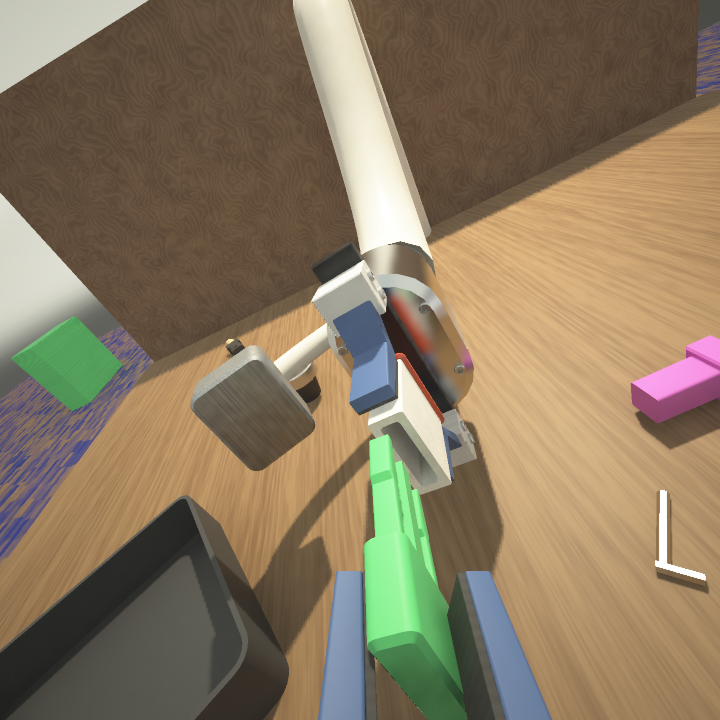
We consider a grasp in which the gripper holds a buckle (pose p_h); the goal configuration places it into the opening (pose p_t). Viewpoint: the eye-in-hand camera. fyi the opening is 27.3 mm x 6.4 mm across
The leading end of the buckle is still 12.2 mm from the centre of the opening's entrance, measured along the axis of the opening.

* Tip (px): [395, 469]
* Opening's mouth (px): [411, 455]
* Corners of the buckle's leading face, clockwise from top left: [368, 441], [388, 434], [419, 494], [402, 500]
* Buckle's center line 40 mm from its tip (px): [420, 643]
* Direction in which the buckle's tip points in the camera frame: [-0.02, -0.45, 0.89]
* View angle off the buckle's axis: 45°
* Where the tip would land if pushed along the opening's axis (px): [395, 438]
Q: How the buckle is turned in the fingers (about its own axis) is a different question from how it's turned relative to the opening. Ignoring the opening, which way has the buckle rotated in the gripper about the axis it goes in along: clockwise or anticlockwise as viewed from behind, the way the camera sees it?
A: anticlockwise
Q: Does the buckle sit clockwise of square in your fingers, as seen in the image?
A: No
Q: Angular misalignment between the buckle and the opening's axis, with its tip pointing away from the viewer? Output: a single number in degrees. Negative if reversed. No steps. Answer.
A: 1
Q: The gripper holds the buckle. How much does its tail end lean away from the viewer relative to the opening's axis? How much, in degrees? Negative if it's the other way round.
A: -1
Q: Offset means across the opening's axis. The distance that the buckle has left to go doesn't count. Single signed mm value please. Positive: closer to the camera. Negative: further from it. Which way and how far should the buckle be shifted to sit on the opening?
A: -7.1
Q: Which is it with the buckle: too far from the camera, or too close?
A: Too close to the camera, 7.1 mm.
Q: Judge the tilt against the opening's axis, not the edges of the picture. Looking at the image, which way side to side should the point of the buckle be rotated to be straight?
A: Right
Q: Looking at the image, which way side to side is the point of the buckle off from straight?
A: Left
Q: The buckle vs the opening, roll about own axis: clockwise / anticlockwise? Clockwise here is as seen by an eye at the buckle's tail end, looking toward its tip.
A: Clockwise
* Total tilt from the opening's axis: 6°
